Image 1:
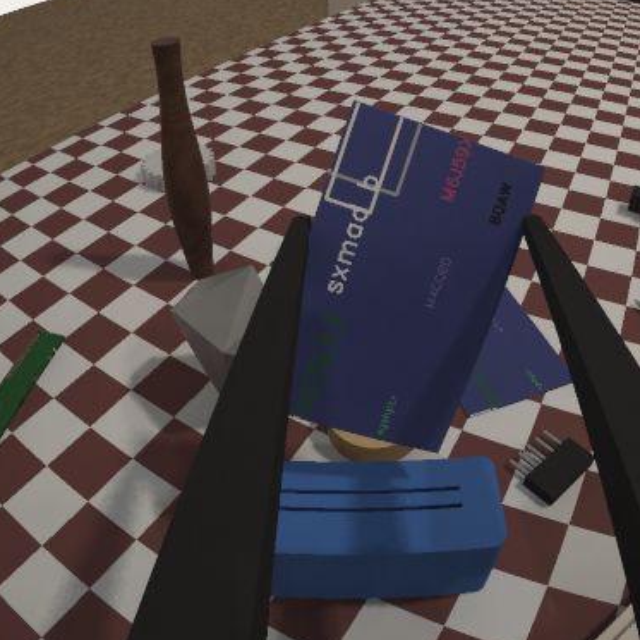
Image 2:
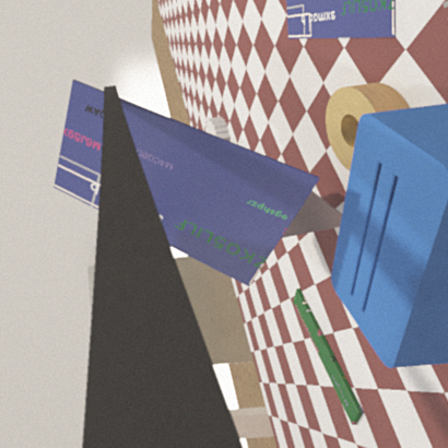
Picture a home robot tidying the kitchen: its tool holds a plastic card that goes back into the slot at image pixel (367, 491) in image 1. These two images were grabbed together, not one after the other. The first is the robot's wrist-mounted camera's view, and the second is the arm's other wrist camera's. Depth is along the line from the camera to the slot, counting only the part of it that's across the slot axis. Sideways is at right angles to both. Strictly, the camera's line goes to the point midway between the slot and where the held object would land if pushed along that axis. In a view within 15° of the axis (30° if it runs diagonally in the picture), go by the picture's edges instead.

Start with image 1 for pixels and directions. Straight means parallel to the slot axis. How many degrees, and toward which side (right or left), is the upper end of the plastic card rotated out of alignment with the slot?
19° to the right

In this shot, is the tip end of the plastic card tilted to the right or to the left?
It's tilted to the left.

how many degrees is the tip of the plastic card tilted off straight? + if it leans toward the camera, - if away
+27°

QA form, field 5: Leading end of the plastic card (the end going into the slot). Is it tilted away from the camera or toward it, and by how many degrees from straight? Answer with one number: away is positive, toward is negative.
-27°

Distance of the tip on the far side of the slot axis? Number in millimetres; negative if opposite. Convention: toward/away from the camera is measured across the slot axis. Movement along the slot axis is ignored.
7.8

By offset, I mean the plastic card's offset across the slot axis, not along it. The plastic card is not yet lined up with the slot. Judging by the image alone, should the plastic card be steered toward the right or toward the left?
Toward the right

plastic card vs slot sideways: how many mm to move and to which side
5.3 mm, right
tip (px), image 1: (347, 431)
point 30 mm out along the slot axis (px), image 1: (367, 436)
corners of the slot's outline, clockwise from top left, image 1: (279, 488), (455, 486), (456, 489), (278, 492)
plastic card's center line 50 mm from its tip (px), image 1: (408, 266)
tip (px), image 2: (281, 237)
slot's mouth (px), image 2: (363, 235)
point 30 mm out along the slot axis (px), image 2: (264, 246)
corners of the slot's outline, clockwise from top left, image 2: (377, 165), (380, 167), (352, 294), (350, 291)
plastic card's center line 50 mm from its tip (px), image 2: (144, 175)
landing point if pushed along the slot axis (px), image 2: (346, 230)
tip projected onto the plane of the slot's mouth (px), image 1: (349, 470)

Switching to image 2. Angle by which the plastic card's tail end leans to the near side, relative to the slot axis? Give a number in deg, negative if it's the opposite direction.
-4
